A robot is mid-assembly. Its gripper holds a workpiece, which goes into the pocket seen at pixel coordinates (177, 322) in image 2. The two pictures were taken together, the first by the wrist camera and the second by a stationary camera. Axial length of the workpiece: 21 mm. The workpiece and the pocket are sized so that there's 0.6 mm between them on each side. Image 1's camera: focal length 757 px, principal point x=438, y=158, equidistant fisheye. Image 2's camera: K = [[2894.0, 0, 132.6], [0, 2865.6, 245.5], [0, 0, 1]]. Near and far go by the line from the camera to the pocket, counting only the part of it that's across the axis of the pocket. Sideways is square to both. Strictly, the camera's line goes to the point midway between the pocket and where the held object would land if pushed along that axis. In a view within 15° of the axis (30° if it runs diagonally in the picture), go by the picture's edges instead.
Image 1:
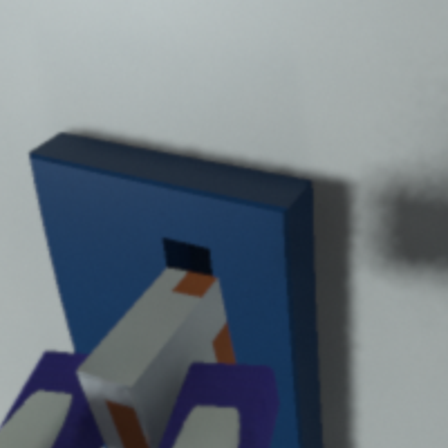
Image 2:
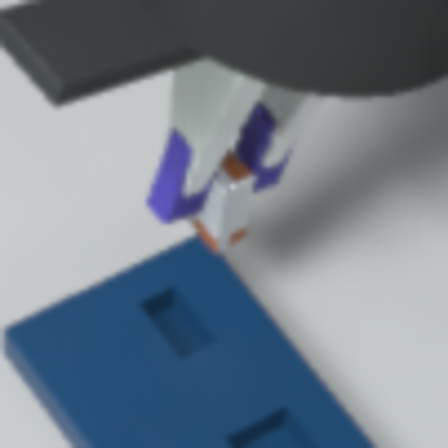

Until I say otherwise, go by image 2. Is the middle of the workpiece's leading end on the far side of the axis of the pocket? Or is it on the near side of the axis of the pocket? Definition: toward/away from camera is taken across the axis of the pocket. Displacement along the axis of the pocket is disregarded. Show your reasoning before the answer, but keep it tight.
Image 2: leading end at x=208, y=221, pocket at x=177, y=322
Image 1: leading end at x=203, y=318, pocket at x=191, y=285
Let g be the gap along the axis, d the offset away from image 2's camera, and s the offset to the right in image 2
s ≈ 4.9 mm
In image 2 it looks 21.3 mm out along the axis: 0.58 g + 0.82 d - 0.01 s = 21.3
In image 1 it looks 2.1 mm out along the axis: 0.74 g - 0.67 d - 0.04 s = 2.1
Solving: g = 16.3 mm, d = 14.5 mm
So: Far side
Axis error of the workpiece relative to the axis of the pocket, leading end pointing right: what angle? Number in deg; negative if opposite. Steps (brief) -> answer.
Leading end at x=208, y=221
10 mm back along its center line: x=212, y=192
If it were straight, that would be at x=210, y=191
The difference has a component of 1.6 px right
At about 4.94 px/mm, that's 1.6 / 4.94 = 0.3 mm
Its back end leans asin(0.3 / 10) = 2° that way, so its leading end points left
So: -2
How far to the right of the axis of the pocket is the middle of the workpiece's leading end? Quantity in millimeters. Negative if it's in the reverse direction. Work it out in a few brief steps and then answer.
Leading end at x=208, y=221, pocket at x=177, y=322
Gap along the axis ≈ 16.2 mm
Pushed straight in, it lands at x=205, y=267
Its miss has a component of 23.4 px right
Scale that way ≈ 4.8 px/mm
Offset = 23.4 / 4.8 = 4.9 mm
So: 4.9
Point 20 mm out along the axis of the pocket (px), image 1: x=123, y=361
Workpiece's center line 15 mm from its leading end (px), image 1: x=146, y=393
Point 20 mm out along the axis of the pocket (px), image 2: x=181, y=265
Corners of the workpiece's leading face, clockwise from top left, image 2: x=171, y=204, x=201, y=188, x=245, y=238, x=215, y=254
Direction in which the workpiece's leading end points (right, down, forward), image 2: [-0.06, 0.58, 0.81]
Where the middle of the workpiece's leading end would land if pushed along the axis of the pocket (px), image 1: x=256, y=255
